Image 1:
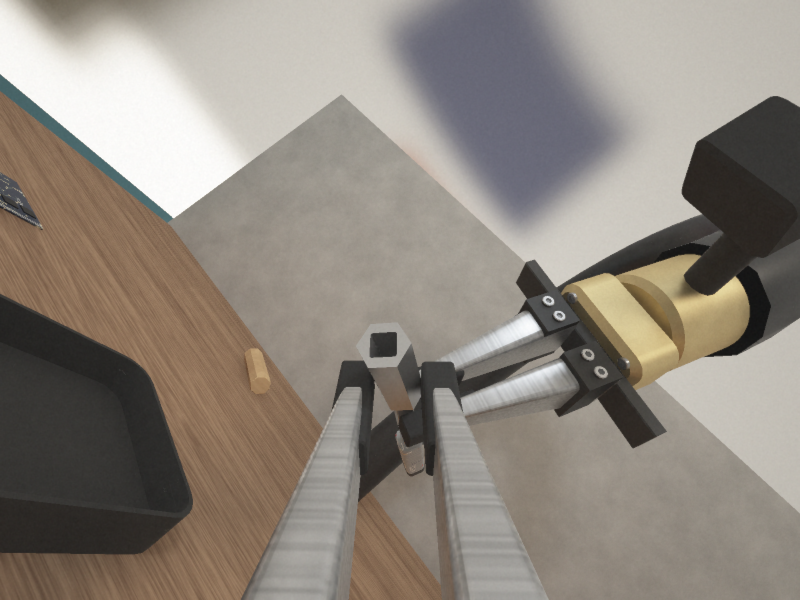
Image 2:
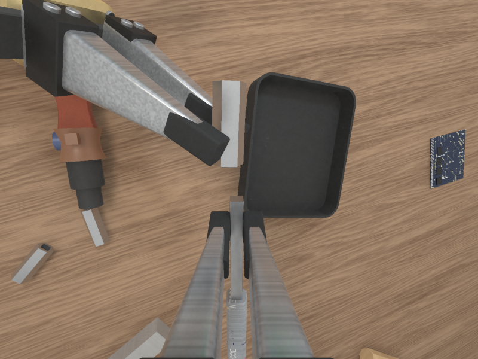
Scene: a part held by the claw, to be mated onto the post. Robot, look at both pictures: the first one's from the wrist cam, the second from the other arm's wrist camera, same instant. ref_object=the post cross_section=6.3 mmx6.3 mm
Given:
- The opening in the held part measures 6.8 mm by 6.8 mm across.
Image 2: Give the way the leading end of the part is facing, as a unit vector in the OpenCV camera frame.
[-0.03, 0.96, 0.29]

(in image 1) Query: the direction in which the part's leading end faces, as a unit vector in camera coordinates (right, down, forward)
[0.15, 0.52, 0.84]

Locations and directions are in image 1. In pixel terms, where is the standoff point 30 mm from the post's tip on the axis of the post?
(394, 364)

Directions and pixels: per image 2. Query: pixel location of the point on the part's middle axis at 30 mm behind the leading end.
(229, 92)

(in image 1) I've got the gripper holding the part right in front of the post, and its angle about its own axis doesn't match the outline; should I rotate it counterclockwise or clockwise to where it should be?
Rotate it 23° counterclockwise.

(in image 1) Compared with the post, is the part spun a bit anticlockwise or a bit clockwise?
clockwise

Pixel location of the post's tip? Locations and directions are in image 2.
(236, 198)

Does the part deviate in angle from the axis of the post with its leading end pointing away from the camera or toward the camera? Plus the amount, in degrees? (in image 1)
Toward, 1°

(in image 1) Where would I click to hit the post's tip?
(401, 398)

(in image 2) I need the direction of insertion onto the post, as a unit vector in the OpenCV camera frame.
[0.00, 0.93, 0.36]

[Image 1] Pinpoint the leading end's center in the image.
(402, 391)

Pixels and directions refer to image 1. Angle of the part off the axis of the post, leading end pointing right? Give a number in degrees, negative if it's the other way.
4

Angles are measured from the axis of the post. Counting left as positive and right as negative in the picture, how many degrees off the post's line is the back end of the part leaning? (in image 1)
4°

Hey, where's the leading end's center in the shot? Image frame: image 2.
(227, 164)

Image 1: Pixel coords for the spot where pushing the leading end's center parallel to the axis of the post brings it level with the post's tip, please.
(405, 408)

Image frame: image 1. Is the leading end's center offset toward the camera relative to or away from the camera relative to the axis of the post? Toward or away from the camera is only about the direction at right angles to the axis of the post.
Toward

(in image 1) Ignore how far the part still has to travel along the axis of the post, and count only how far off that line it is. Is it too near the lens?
Yes

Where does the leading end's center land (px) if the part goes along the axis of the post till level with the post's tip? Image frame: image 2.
(228, 198)

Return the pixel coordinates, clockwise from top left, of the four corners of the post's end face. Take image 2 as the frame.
(229, 195), (243, 195), (243, 201), (229, 201)

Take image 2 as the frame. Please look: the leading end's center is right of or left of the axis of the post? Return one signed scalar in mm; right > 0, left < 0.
-3.9

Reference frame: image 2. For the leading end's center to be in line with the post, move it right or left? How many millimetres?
Right, 3.9 mm
